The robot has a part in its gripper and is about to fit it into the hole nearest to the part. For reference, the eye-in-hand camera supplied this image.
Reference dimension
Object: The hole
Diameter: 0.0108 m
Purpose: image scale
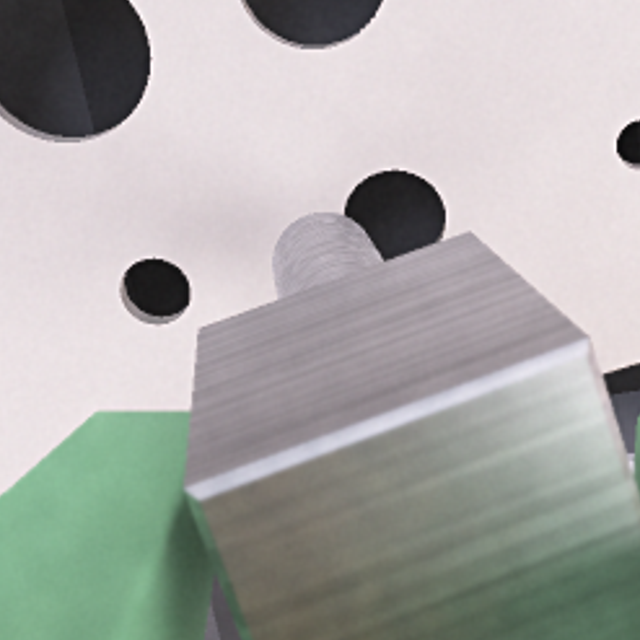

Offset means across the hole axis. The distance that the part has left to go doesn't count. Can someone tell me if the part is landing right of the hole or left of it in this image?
It's landing left of it.

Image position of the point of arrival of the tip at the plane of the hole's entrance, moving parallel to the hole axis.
(329, 238)

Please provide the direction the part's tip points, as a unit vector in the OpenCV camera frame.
[-0.16, -0.12, 0.98]

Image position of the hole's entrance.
(394, 219)

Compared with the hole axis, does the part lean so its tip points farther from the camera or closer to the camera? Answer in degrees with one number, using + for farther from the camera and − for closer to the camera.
10

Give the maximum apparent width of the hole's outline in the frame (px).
103

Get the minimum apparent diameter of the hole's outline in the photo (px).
97

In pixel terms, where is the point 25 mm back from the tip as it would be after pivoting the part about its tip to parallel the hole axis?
(297, 370)

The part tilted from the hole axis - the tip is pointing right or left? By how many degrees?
8° left

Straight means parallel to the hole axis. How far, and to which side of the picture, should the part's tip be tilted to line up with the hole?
8° to the right

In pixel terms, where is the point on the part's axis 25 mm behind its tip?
(348, 324)

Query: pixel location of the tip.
(323, 262)

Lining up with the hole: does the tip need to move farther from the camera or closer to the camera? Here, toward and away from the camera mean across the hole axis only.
Closer
